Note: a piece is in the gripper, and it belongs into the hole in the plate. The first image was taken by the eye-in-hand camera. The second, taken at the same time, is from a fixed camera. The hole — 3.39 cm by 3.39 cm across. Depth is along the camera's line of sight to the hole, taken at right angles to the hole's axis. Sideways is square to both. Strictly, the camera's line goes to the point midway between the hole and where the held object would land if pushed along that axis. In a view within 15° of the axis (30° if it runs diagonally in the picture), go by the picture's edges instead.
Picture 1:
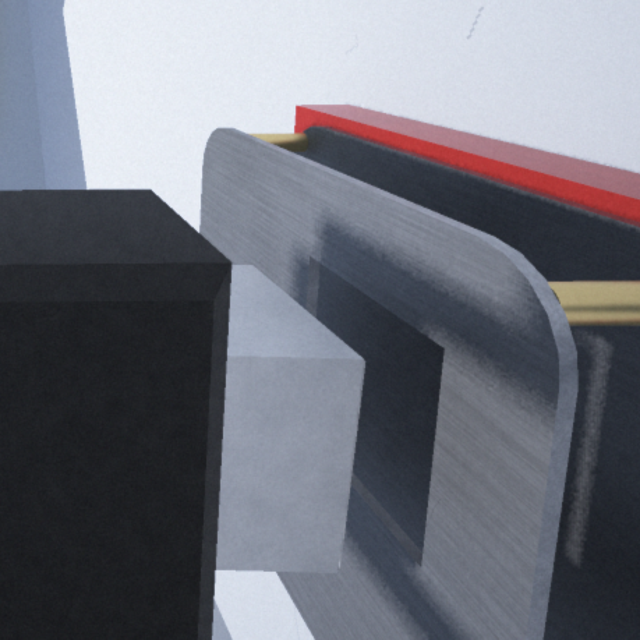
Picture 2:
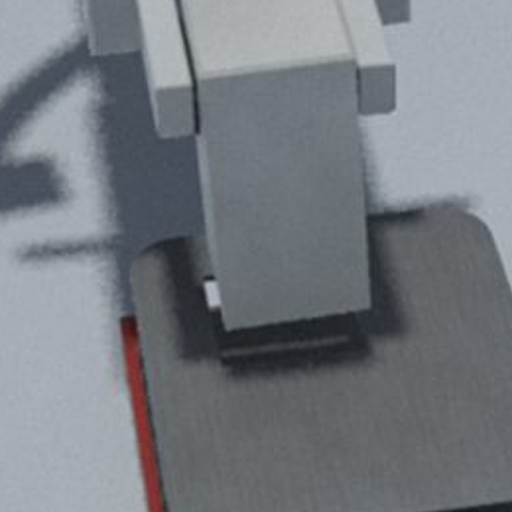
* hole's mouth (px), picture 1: (358, 391)
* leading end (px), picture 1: (295, 399)
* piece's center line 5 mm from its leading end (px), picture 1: (265, 398)
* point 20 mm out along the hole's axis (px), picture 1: (237, 392)
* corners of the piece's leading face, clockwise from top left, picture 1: (260, 272), (365, 362), (341, 561), (245, 426)
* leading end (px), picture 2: (287, 277)
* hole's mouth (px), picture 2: (283, 312)
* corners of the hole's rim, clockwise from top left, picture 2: (203, 276), (343, 259), (367, 349), (221, 367)
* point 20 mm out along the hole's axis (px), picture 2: (280, 245)
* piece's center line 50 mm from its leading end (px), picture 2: (272, 101)
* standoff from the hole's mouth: 10.3 mm
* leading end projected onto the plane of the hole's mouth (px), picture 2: (289, 311)
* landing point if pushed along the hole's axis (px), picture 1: (357, 398)

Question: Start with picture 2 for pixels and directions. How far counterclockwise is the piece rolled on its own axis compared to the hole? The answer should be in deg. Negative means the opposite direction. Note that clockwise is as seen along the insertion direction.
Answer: 0.0

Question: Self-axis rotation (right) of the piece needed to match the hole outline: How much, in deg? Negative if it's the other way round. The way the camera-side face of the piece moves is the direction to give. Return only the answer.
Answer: 0.0

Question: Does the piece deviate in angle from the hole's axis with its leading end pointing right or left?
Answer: right

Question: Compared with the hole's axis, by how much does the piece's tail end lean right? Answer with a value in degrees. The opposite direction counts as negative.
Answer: -1.9

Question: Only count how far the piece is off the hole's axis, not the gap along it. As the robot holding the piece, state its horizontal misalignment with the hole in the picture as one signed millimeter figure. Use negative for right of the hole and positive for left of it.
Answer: -1.3 mm

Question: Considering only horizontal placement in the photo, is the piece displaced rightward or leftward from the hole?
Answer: It's displaced rightward.

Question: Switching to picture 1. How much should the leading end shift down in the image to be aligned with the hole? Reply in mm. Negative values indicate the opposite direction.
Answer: -1.1

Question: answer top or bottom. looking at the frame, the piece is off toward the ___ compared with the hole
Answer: bottom
